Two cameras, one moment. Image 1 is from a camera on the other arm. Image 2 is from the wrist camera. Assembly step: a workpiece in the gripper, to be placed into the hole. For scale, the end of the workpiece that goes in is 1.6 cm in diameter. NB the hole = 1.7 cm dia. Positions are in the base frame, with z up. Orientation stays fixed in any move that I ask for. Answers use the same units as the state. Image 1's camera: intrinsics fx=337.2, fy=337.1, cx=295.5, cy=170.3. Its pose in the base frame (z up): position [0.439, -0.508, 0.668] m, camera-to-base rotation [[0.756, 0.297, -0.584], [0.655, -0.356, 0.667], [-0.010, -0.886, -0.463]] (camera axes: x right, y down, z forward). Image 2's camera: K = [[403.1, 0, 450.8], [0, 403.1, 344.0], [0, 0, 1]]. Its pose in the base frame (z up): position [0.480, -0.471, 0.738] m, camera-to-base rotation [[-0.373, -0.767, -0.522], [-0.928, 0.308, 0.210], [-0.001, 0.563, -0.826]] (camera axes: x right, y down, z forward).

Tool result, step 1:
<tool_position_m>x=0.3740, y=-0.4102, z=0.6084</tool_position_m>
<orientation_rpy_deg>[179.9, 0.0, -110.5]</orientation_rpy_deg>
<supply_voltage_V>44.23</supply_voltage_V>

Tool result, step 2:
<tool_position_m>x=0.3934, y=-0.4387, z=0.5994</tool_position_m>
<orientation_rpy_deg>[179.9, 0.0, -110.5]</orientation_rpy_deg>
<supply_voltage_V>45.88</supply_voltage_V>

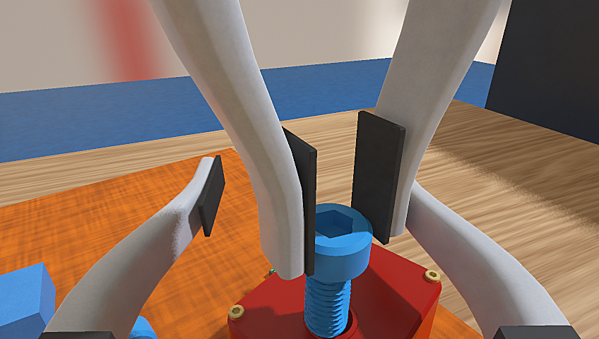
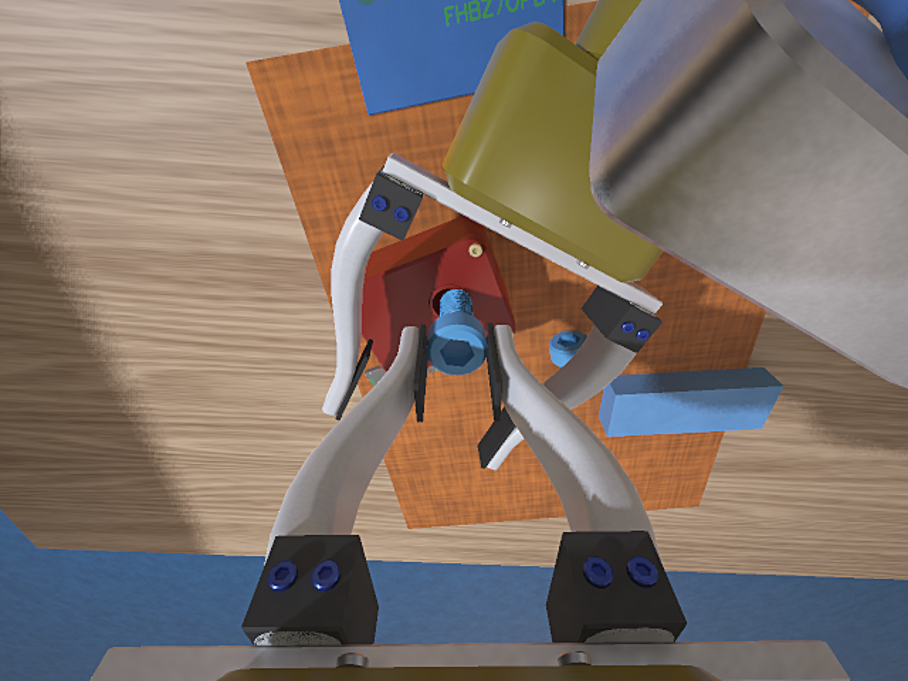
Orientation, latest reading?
[179.9, 0.0, -110.5]

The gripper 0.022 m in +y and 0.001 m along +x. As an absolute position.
x=0.3944, y=-0.4167, z=0.5994

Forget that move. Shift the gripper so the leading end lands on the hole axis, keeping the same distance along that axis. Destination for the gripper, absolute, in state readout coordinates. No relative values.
x=0.3930, y=-0.4350, z=0.5994
